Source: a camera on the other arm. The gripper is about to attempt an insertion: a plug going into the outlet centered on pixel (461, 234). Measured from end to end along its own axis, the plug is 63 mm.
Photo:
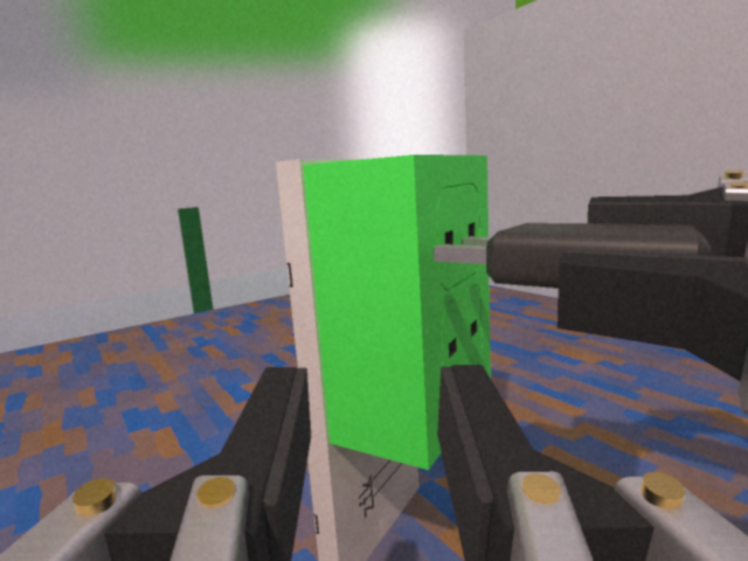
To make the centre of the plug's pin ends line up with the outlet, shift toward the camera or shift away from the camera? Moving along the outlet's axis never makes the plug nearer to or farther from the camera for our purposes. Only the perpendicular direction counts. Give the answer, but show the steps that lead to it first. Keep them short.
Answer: Leading end at (451,247), outlet at (461,234)
Gap along the axis ≈ 3.6 mm
Pushed straight in, it lands at (440,247)
Its miss has a component of 20.0 px toward the camera
Scale that way ≈ 1.13 px/mm
Offset = 20.0 / 1.13 = 17.7 mm
Final answer: away
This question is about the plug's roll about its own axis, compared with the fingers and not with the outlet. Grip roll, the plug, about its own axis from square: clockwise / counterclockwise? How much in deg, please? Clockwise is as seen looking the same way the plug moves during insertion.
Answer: clockwise, 13 deg
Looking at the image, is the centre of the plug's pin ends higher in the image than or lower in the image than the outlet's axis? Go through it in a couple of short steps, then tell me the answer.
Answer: Leading end at (451,247), outlet at (461,234)
Gap along the axis ≈ 3.6 mm
Pushed straight in, it lands at (440,247)
Its miss has a component of 13.5 px down in the image
Scale that way ≈ 3.13 px/mm
Offset = 13.5 / 3.13 = 4.3 mm
Final answer: lower
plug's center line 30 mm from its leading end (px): (556,252)
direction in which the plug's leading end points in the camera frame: [-0.85, -0.08, 0.52]
